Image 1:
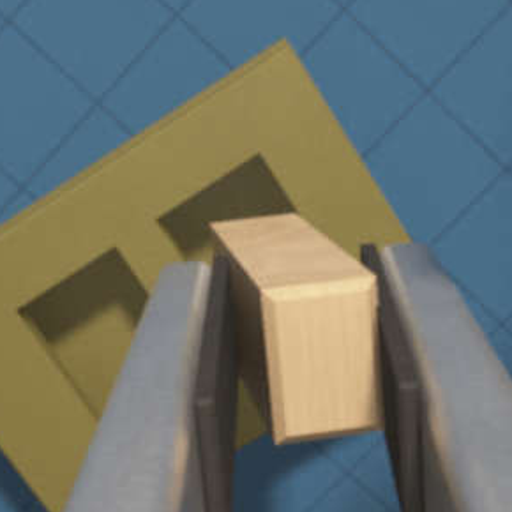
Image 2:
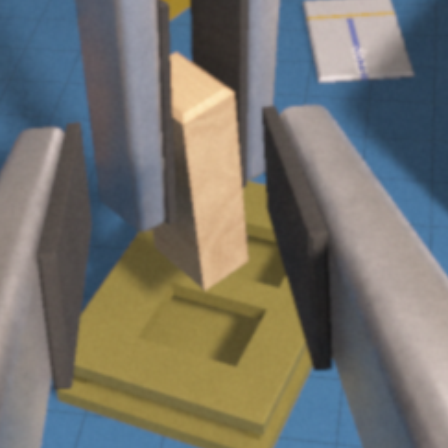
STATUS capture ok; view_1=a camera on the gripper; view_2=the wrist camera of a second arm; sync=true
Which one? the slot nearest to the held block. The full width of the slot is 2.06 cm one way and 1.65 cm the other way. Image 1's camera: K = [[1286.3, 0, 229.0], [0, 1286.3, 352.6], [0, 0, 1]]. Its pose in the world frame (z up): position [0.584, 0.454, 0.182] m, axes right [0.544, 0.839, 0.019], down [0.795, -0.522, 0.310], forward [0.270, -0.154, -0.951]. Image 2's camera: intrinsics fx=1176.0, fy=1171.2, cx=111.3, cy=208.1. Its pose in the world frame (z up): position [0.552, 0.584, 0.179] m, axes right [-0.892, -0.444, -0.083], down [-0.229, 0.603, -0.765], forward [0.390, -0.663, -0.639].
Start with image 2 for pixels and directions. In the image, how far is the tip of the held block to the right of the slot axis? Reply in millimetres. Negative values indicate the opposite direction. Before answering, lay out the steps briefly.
Leading end at (201, 257), slot at (203, 323)
Gap along the axis ≈ 18.6 mm
Pushed straight in, it lands at (204, 327)
Its miss has a component of 1.5 px right
Scale that way ≈ 5.13 px/mm
Offset = 1.5 / 5.13 = 0.3 mm
Answer: 0.3
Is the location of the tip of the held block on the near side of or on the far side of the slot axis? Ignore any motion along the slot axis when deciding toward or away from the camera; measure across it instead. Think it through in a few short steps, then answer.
Image 2: leading end at (201, 257), slot at (203, 323)
Image 1: leading end at (257, 276), slot at (248, 249)
Let g be the gap along the axis, d the offset away from image 2's camera, and s the offset to the right in image 2
s ≈ 0.3 mm
In image 2 it looks 12.2 mm out along the axis: 0.7 g + 0.71 d = 12.2
In image 1 it looks 0.5 mm across the axis (right is positive): -0.65 d - 0.76 s = 0.5
Solving: g = 18.6 mm, d = -1.1 mm
Answer: Near side
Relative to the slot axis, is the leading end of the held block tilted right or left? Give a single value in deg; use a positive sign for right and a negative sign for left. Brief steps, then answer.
Leading end at (201, 257)
30 mm back along its center line: (186, 140)
If it were straight, that would be at (195, 126)
The difference has a component of 9.3 px left
At about 5.98 px/mm, that's 9.3 / 5.98 = 1.6 mm
Its tail end leans asin(1.6 / 30) = 3° that way, so its leading end points right
Answer: 3
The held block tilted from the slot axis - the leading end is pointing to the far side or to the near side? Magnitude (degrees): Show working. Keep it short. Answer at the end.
If it were straight, the held block would be seen about 48° from end-on
It's seen about 41° from end-on
Its tail end leans 48 - 41 = 7° to the near side, so its leading end points to the far side
Answer: Far side, 7°
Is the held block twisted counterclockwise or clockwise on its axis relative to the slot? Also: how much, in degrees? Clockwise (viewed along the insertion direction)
Clockwise, 28°
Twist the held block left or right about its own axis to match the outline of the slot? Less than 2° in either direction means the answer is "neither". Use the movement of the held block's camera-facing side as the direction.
Right
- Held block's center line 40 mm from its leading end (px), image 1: (320, 356)
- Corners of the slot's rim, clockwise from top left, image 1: (155, 219), (259, 152), (340, 278), (238, 342)
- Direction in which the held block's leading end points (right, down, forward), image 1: [-0.12, -0.24, 0.96]
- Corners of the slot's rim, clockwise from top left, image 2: (172, 283), (267, 309), (236, 367), (137, 337)
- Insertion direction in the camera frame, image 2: [0.08, 0.76, 0.64]
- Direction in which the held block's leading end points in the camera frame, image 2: [0.14, 0.68, 0.72]
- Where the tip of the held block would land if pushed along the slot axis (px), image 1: (251, 241)
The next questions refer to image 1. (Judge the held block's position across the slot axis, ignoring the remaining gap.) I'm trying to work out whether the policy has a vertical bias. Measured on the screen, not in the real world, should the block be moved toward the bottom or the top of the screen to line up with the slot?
Bottom
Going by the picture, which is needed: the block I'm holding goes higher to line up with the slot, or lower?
lower
